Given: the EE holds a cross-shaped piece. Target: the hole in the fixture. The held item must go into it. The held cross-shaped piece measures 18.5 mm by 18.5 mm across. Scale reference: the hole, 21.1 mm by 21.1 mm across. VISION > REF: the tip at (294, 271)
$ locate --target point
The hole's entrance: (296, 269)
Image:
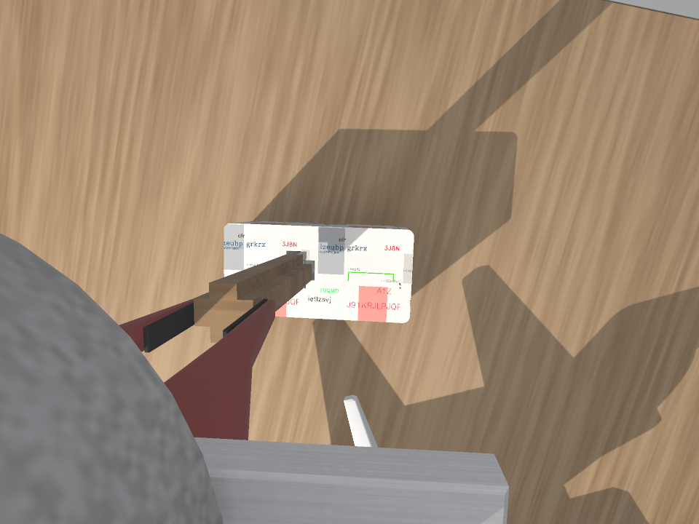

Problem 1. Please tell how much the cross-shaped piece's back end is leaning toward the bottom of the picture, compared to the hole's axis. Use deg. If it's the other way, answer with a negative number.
-1.0
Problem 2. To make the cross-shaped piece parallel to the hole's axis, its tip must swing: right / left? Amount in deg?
Left, 1.0°
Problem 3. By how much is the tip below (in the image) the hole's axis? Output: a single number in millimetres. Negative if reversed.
-1
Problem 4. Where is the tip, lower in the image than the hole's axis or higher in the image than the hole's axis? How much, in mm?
Higher, 1 mm
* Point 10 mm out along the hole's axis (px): (292, 272)
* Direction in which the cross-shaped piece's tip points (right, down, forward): [0.09, -0.11, 0.99]
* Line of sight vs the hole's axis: 14.4°
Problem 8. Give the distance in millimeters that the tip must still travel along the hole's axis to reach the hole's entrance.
Hard to tell from nearly end-on: about 0 to 18 mm. A look from the side would settle it.
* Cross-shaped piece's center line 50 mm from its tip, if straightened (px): (269, 289)
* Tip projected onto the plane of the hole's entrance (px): (300, 267)
